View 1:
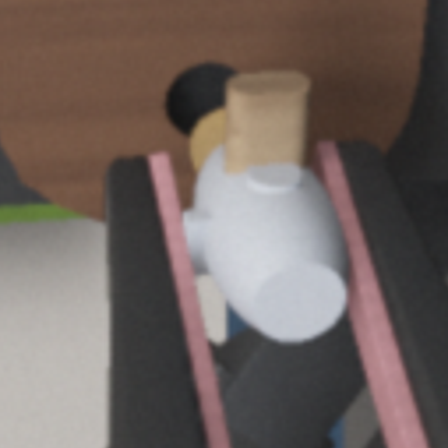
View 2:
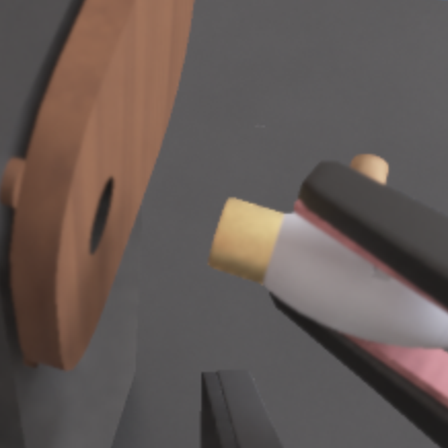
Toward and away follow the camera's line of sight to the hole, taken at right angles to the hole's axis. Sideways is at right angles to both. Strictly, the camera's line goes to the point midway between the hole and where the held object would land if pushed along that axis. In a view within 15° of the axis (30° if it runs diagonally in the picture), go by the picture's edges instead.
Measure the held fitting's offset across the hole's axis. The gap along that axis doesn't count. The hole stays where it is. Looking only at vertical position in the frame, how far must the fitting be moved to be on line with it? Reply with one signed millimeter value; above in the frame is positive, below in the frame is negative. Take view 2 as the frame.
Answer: -2 mm
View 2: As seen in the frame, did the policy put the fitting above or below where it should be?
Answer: Above
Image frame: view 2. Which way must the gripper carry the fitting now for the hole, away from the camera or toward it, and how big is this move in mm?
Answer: Toward the camera, 1 mm.
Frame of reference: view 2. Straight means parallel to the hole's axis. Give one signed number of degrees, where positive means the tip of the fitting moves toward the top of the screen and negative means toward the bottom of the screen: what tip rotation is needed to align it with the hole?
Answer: -3
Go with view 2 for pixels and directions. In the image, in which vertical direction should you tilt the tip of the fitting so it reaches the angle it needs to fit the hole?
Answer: Down
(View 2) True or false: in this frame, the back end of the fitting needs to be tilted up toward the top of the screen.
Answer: True
